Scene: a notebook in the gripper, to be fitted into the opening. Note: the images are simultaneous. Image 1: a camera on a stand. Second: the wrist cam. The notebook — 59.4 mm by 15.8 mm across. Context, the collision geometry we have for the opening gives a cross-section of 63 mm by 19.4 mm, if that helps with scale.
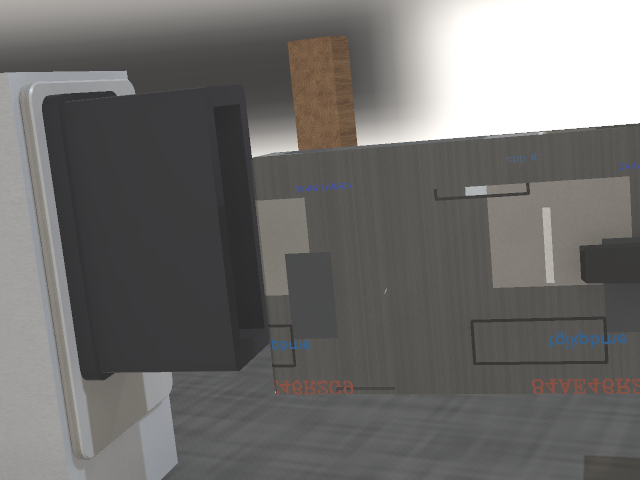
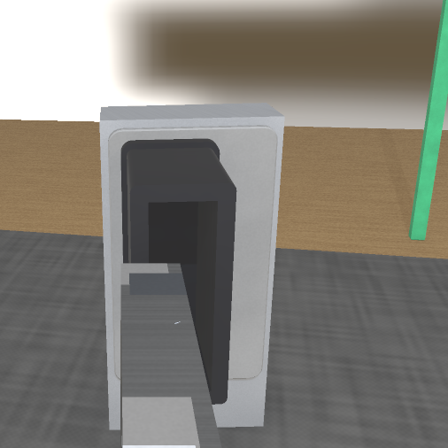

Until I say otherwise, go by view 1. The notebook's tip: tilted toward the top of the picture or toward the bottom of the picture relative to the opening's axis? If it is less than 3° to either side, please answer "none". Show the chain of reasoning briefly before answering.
Tip at (272, 271)
50 mm back along its center line: (469, 263)
If it were straight, that would be at (469, 263)
The difference has a component of 0.2 px toward the bottom of the picture
At about 4.18 px/mm, that's 0.2 / 4.18 = 0.0 mm
Its back end leans asin(0.0 / 50) = 0° that way
Final answer: none
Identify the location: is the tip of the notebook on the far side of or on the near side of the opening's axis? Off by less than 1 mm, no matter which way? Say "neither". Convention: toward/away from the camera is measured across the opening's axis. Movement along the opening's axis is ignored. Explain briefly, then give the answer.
View 1: tip at (272, 271), opening at (240, 224)
View 2: tip at (148, 357), opening at (181, 302)
Let g be the gap along the axis, d the offset away from view 1's camera, and s the offset downward in view 1
s ≈ 12.8 mm
In view 1 it looks 7.3 mm out along the axis: 0.94 g + 0.35 d - 0.01 s = 7.3
In view 2 it looks -12.6 mm across the axis (right is positive): 0.93 d - 0.37 s = -12.6
Solving: g = 11.1 mm, d = -8.5 mm
Final answer: Near side
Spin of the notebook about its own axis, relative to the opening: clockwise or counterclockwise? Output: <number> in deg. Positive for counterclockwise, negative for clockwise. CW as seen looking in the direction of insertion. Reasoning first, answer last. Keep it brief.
Across its tip, its midline runs from (260, 156) to (283, 383)
Matched to the opening, that would run from (259, 157) to (284, 382)
So it's rolled about 1° clockwise
Final answer: -1
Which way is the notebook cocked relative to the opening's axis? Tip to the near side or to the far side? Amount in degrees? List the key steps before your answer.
If it were straight, the notebook would be seen about 71° from end-on
It's seen about 71° from end-on
Its back end leans 71 - 71 = 0°
Final answer: 0°
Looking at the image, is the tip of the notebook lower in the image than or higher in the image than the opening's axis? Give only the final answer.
Lower
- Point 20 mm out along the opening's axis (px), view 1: (312, 219)
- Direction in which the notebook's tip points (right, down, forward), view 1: [-0.96, 0.05, 0.28]
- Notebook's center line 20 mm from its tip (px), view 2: (152, 403)
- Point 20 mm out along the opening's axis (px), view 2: (190, 339)
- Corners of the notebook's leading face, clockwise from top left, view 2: (123, 263), (176, 263), (170, 441), (123, 441)
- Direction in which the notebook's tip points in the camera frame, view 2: [0.00, -0.32, 0.95]
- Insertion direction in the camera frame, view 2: [-0.01, -0.32, 0.95]
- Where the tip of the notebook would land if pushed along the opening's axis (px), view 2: (146, 335)
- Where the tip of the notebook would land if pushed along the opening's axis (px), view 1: (231, 273)
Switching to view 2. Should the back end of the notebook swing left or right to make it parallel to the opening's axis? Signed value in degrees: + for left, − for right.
0
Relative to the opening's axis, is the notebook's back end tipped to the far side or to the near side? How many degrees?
0°
